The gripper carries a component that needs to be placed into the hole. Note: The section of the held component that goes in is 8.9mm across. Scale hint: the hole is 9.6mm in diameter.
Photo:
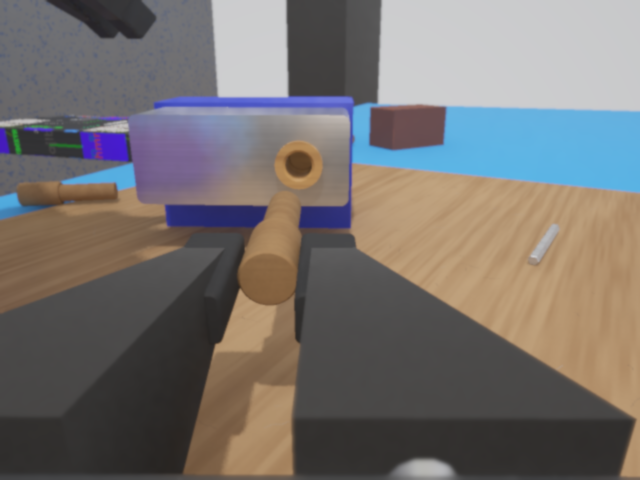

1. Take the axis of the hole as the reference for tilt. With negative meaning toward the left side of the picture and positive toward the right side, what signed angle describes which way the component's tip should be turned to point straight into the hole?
+2°
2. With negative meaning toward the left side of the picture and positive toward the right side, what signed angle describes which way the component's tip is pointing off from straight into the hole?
-2°
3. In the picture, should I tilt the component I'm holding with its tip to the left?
No
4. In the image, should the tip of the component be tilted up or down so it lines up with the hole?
down
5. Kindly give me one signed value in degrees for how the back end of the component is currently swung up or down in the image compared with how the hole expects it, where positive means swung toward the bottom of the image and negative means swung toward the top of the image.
+2°
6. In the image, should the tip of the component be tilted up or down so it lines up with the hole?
down
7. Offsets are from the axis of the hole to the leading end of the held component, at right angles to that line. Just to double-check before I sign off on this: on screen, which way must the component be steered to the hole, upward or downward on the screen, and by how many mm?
Upward, 3.2 mm
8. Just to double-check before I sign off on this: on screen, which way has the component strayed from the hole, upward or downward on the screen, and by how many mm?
Downward, 3.2 mm
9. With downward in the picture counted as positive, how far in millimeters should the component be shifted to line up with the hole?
-3.2 mm
